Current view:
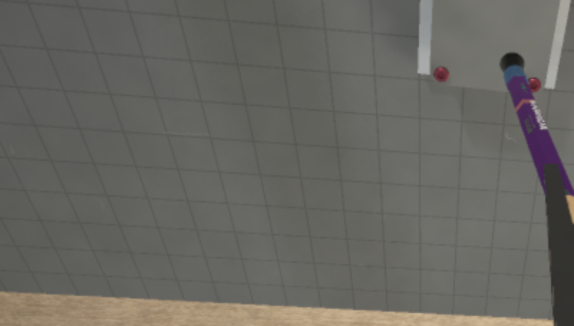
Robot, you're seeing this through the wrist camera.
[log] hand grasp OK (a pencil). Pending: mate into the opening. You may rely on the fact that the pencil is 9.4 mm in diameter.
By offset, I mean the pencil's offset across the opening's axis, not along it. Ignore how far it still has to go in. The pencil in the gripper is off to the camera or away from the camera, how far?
To the camera, 1.3 mm.
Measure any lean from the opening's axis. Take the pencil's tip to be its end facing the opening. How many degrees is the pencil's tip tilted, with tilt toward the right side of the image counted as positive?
-8.4°
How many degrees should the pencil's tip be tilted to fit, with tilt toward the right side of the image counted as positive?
8.4°
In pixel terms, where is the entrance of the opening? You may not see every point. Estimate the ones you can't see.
(512, 64)
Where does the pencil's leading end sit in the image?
(513, 74)
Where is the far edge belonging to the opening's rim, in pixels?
(512, 75)
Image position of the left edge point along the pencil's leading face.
(505, 75)
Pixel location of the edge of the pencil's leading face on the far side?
(514, 82)
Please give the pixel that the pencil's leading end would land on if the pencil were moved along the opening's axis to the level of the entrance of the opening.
(513, 61)
